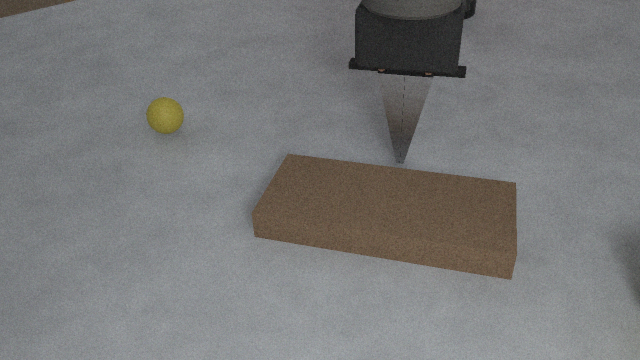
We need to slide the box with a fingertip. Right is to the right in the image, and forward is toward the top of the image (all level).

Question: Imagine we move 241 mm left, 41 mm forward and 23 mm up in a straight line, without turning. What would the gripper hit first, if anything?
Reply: Nothing
